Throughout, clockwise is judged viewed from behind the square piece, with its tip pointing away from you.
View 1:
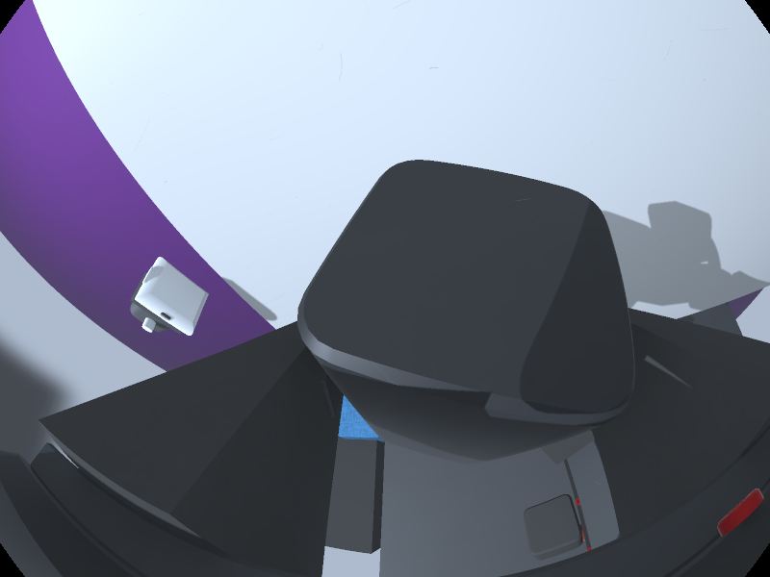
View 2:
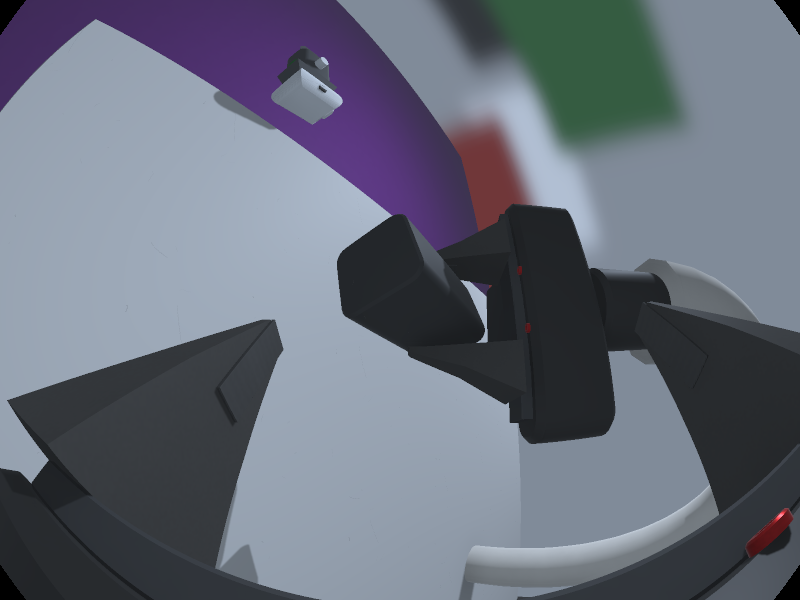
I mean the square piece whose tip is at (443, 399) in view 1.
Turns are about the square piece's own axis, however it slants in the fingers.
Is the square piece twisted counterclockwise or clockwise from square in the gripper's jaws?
clockwise
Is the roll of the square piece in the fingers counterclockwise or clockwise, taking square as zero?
clockwise
